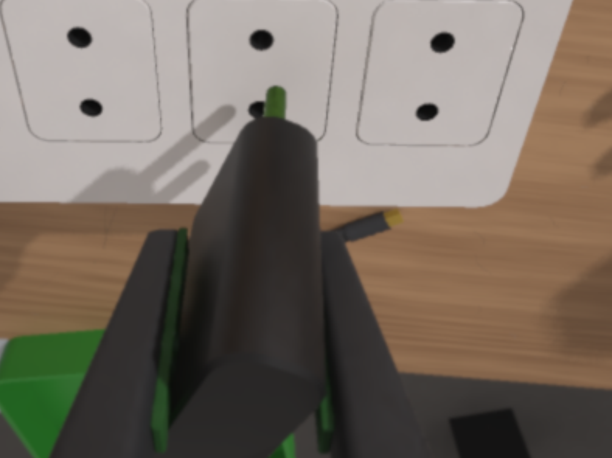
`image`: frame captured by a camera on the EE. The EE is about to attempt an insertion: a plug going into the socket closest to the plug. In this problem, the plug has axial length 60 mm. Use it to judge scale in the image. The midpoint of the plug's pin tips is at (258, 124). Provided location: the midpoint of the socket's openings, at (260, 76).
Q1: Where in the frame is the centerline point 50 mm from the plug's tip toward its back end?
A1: (233, 355)
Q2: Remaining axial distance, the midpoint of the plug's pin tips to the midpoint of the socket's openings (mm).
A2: 7.9 mm
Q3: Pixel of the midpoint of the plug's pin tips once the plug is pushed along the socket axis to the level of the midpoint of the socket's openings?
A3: (258, 102)
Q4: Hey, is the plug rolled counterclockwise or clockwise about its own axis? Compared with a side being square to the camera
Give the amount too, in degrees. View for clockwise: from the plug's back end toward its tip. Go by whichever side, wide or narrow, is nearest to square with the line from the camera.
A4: Clockwise, 18°
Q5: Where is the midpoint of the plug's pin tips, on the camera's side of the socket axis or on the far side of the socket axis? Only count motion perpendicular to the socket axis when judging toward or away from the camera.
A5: Far side
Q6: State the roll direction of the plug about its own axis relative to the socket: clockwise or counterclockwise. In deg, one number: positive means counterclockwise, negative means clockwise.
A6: -22
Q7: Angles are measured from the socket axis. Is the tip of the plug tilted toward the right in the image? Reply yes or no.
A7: yes
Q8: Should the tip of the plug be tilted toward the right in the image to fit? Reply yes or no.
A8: no
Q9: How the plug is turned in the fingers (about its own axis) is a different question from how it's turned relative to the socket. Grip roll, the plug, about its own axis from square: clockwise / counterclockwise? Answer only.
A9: Clockwise
